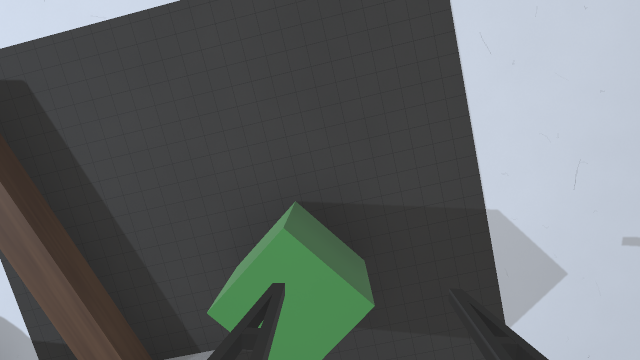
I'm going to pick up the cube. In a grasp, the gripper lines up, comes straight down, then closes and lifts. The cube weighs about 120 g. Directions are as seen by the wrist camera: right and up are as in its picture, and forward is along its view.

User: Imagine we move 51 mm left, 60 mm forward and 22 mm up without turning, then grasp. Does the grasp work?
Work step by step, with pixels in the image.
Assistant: Open fingertips: [195, 210] and [304, 213]
Their height above the table: 18 mm
Way in: clear.
The fingers overlap it by 33 mm from their tips.
They only catch its edge, so the first finger pushes it aside.
Answer: No.
